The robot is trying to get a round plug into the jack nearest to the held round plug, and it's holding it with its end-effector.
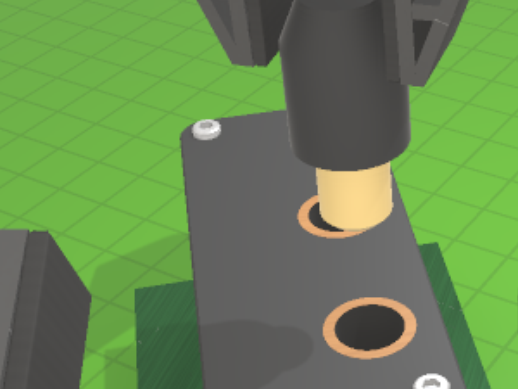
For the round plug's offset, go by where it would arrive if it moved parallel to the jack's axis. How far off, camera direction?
1.5 mm too close to the camera.
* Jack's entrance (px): [369, 327]
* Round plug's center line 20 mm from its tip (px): [347, 102]
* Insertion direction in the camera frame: [0.03, 0.83, 0.56]
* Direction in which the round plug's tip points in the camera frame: [0.03, 0.83, 0.56]
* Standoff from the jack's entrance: 23.1 mm
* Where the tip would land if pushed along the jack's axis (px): [366, 333]
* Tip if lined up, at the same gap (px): [360, 210]
